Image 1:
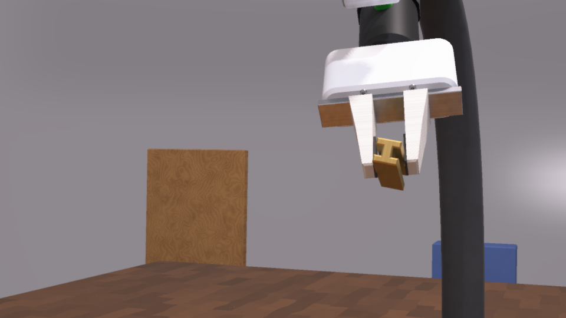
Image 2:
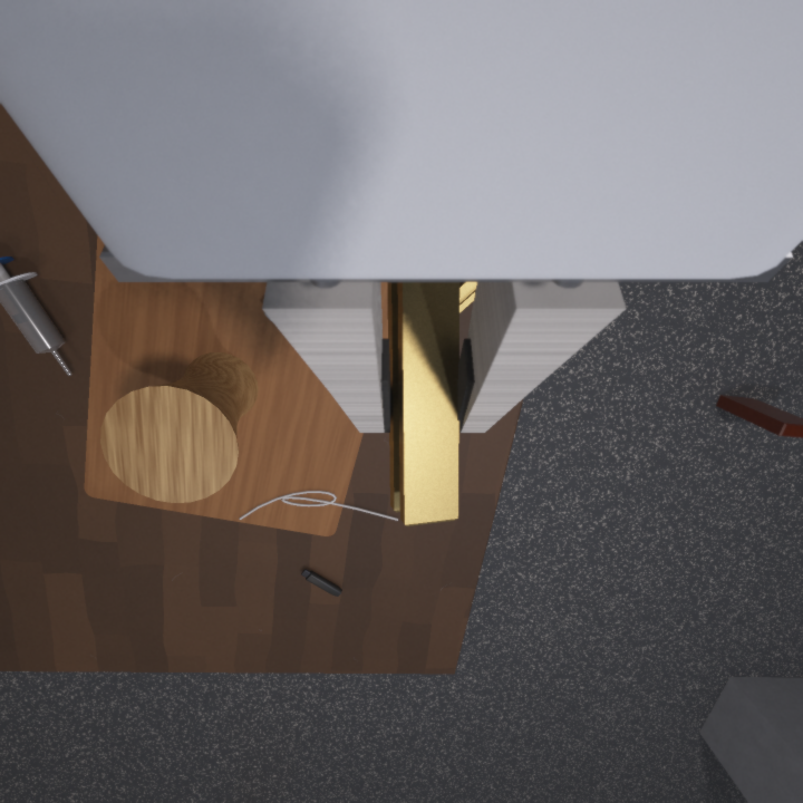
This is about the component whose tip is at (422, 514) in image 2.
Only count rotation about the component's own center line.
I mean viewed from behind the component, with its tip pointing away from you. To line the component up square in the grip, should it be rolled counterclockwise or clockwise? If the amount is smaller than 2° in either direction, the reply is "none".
clockwise
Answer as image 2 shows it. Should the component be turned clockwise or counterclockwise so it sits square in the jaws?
clockwise
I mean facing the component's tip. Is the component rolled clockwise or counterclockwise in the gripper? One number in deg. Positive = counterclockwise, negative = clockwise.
-16
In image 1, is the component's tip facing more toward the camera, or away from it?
toward
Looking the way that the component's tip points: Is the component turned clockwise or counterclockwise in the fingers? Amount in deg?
counterclockwise, 16°
